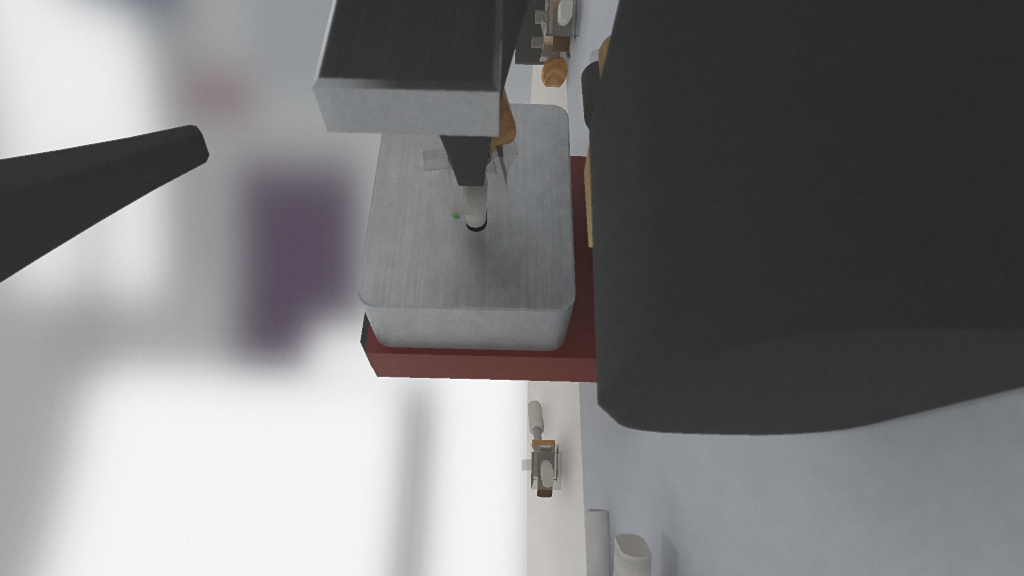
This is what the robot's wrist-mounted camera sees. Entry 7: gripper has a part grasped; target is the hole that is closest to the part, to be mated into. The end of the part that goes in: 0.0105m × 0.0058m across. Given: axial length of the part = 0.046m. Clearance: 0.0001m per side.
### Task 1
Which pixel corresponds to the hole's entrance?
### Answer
(476, 216)
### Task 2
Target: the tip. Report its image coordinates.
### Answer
(473, 213)
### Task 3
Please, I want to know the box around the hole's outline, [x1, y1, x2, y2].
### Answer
[466, 201, 487, 231]
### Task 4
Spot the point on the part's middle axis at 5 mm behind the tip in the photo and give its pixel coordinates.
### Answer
(474, 201)
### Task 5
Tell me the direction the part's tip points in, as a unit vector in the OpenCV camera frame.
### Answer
[-0.06, 0.52, 0.85]
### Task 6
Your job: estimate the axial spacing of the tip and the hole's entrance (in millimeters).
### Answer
5.9
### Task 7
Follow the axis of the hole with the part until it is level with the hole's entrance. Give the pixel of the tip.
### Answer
(474, 225)
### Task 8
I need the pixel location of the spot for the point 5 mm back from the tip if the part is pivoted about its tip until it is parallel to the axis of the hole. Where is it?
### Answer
(473, 202)
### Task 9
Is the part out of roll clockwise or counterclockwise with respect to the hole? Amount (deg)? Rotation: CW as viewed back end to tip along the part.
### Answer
12.9° counterclockwise
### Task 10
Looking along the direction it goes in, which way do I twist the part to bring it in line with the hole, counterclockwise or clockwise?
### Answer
Twist it 12.9° clockwise.
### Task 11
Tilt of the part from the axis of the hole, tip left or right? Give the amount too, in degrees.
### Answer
3.0° left
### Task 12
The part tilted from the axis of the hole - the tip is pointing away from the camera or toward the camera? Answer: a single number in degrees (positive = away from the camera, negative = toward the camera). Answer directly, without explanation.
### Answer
-2.8
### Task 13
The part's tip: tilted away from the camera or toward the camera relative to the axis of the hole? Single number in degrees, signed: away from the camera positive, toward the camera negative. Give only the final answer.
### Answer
-2.8
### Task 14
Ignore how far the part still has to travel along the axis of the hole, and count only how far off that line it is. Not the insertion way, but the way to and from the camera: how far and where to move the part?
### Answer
3.0 mm farther from the camera
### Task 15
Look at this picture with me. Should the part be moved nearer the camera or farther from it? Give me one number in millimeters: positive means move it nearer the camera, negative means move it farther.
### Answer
-3.0 mm
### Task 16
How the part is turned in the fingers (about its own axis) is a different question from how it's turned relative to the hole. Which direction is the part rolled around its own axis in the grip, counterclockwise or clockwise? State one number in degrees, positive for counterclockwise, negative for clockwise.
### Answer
12.8
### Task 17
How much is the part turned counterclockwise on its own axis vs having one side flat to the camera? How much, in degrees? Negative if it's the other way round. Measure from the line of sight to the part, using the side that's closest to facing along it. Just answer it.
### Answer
11.4
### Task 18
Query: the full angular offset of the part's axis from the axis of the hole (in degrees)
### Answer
4.1
